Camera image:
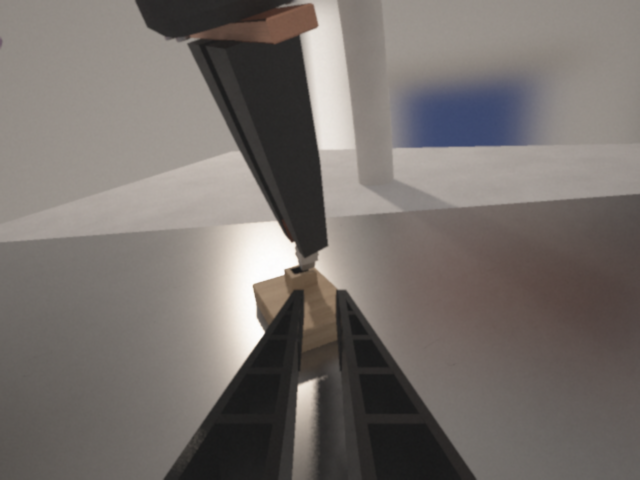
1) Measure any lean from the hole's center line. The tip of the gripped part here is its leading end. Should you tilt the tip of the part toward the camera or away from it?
toward
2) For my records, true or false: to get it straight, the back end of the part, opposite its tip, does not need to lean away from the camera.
False
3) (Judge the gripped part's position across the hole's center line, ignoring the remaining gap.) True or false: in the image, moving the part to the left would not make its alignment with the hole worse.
True
